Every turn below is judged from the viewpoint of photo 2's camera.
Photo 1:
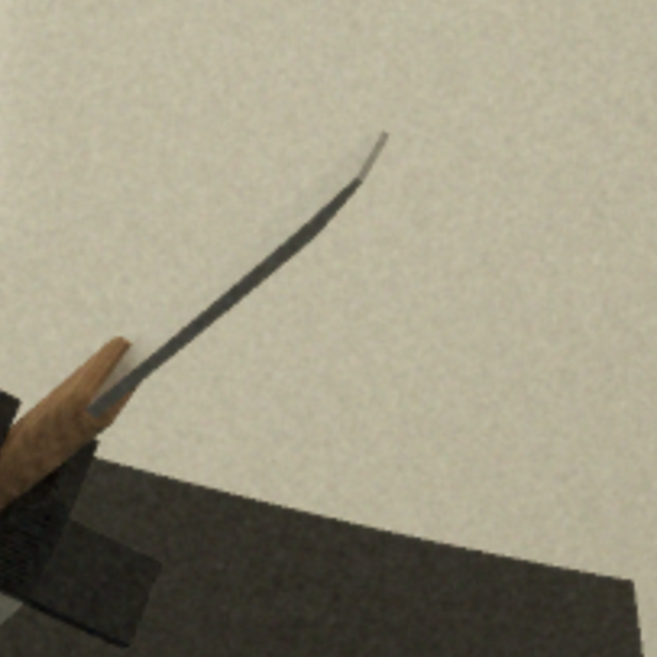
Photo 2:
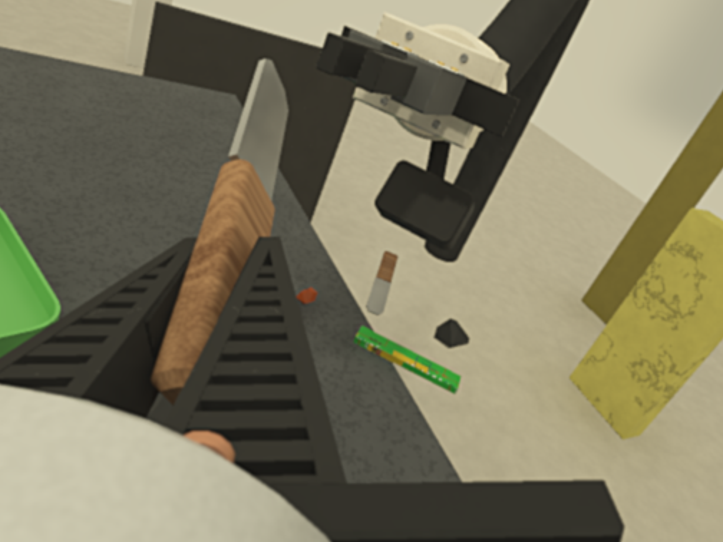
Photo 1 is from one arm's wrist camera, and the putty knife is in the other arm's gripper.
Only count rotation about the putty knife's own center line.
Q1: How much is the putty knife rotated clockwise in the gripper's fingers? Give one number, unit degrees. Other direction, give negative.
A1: -15
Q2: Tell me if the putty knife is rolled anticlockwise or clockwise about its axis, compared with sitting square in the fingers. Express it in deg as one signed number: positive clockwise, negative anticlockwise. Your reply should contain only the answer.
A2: -15
